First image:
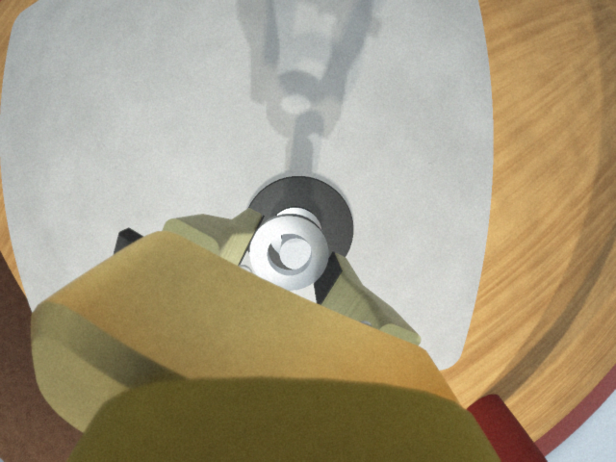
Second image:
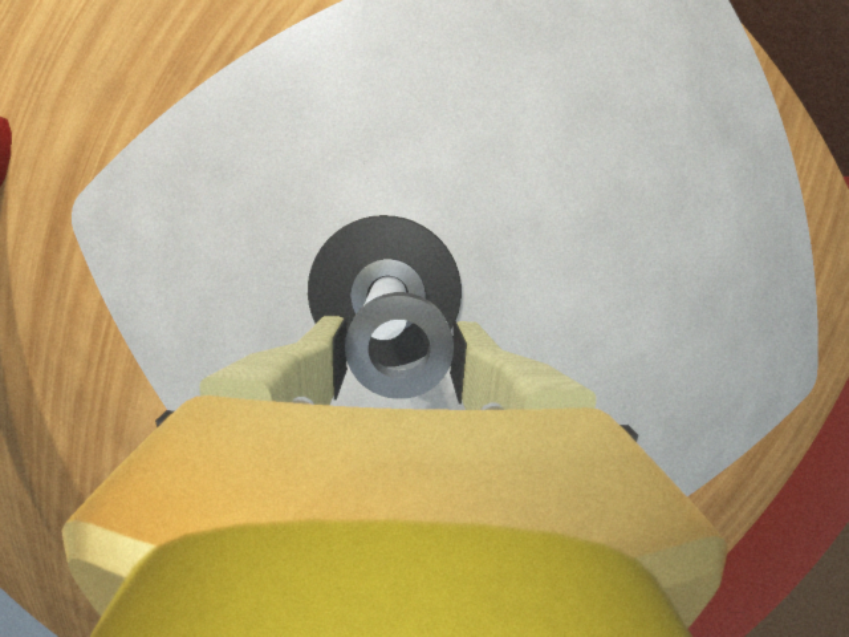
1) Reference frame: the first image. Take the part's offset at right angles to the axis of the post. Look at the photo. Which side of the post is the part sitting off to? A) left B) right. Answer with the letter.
A
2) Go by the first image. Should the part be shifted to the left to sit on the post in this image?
No
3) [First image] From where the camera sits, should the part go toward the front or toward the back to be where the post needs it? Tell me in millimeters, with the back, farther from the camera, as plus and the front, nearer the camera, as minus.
+7 mm
